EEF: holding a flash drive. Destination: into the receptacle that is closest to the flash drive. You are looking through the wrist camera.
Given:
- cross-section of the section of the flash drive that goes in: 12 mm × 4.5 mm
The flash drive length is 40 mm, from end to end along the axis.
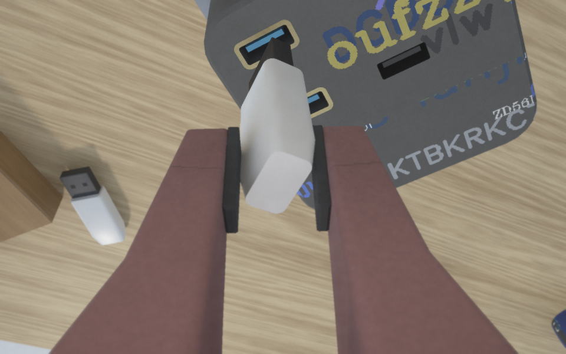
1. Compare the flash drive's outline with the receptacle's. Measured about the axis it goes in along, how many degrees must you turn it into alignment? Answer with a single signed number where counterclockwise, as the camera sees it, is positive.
-36 degrees

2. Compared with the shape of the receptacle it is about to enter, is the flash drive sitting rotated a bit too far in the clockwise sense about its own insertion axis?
No

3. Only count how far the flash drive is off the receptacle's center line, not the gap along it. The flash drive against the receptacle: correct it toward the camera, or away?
away

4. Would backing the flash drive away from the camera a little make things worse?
No

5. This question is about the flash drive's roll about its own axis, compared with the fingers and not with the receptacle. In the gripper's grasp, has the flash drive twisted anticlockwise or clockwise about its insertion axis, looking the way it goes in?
Clockwise

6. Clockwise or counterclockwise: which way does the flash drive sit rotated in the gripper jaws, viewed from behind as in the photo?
Clockwise
